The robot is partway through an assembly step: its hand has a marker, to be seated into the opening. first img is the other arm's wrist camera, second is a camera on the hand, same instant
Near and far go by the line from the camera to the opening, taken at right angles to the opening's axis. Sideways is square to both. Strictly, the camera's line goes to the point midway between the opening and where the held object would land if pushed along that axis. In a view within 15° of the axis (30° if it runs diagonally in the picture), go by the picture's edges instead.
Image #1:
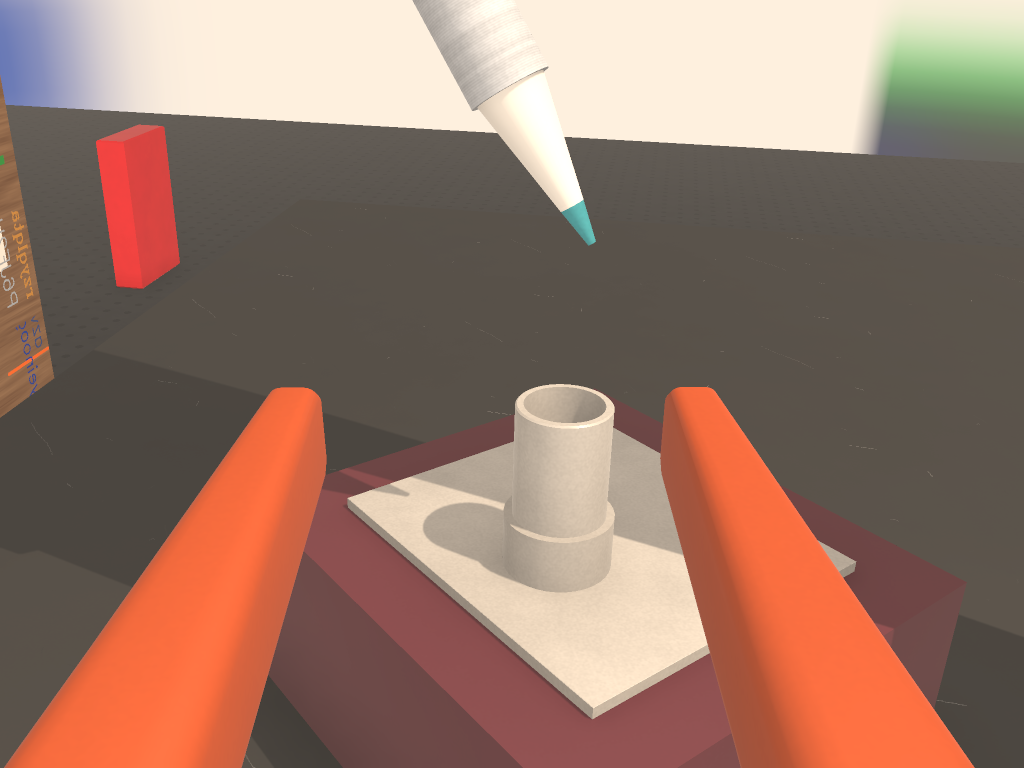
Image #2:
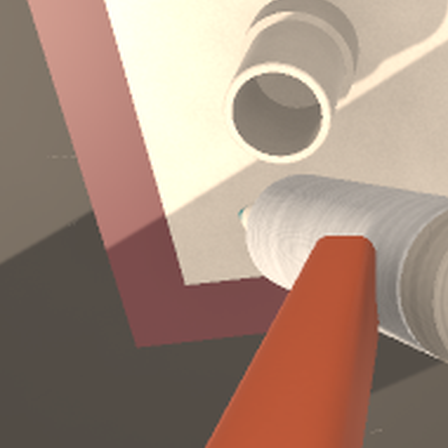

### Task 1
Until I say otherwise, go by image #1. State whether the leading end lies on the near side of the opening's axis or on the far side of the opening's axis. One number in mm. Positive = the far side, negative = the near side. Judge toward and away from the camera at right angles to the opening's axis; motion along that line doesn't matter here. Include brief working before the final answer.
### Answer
Image #1: leading end at (592, 243), opening at (564, 404)
Image #2: leading end at (243, 213), opening at (277, 114)
Let g be the gap along the axis, d the offset away from image #1's camera, and s the offset to the right in image #1
s ≈ 4.0 mm
In image #1 it looks 34.8 mm out along the axis: 0.9 g + 0.43 d = 34.8
In image #2 it looks 0.9 mm across the axis (right is positive): 0.98 d - 0.19 s = 0.9
Solving: g = 37.9 mm, d = 1.7 mm
So: 1.7
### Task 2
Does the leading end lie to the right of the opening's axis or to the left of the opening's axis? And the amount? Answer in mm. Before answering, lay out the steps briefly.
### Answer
Leading end at (592, 243), opening at (564, 404)
Gap along the axis ≈ 37.9 mm
Pushed straight in, it lands at (582, 402)
Its miss has a component of 17.3 px right
Scale that way ≈ 4.36 px/mm
Offset = 17.3 / 4.36 = 4.0 mm
So: Right, 4.0 mm
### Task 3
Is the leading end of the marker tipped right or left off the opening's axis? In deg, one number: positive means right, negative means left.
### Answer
31
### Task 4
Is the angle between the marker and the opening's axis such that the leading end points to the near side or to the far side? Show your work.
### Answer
If it were straight, the marker would be seen about 73° from end-on
It's seen about 85° from end-on
Its tail end leans 85 - 73 = 12° to the far side, so its leading end points to the near side
So: Near side
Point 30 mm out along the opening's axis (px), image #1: (571, 279)
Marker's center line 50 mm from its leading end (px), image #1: (478, 29)
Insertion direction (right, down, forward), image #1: [-0.03, 0.91, 0.42]
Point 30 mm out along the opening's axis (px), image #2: (253, 175)
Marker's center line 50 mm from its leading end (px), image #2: (330, 240)
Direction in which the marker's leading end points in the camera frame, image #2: [-0.44, -0.09, 0.89]
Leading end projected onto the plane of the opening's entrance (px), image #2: (274, 133)
